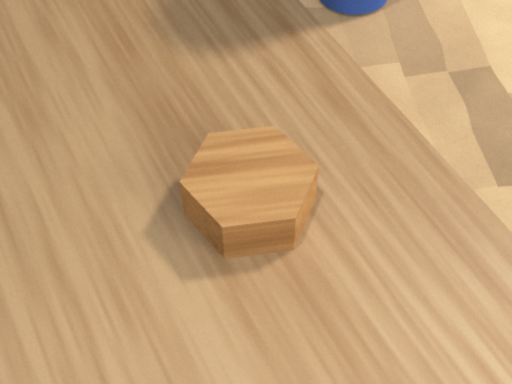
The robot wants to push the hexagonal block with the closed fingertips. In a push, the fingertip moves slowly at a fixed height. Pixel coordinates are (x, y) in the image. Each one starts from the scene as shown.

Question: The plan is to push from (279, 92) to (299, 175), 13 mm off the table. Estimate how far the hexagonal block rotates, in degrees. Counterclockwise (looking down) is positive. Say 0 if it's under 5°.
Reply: -28

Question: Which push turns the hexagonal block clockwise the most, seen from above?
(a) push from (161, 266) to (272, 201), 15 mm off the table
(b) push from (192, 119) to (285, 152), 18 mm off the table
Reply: (b)

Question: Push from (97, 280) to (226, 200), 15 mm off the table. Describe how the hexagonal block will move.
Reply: It slides along with almost no turn.

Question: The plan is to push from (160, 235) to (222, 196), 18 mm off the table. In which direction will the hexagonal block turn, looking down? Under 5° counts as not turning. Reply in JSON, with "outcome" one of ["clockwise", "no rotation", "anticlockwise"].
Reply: {"outcome": "no rotation"}

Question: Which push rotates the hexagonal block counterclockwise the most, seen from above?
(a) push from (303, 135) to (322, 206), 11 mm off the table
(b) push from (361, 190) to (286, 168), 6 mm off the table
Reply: (b)

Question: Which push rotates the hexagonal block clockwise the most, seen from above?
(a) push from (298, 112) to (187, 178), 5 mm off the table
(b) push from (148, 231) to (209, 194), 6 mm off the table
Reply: (b)
